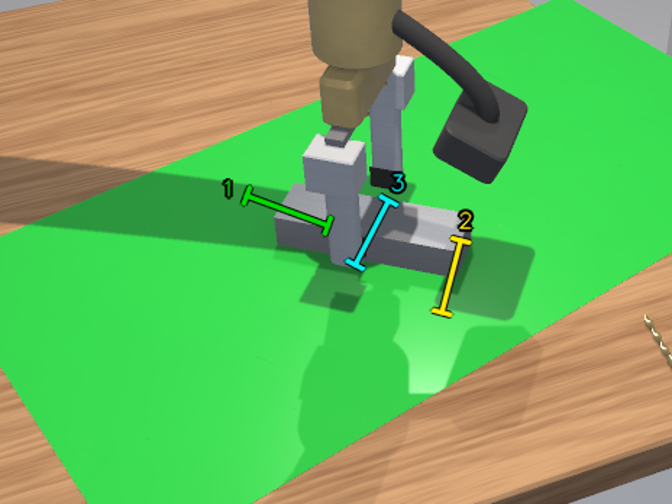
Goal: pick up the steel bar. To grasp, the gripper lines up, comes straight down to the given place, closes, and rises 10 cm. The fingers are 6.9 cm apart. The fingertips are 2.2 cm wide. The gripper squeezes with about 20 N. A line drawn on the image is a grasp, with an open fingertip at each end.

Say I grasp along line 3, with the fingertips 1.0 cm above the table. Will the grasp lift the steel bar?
Yes
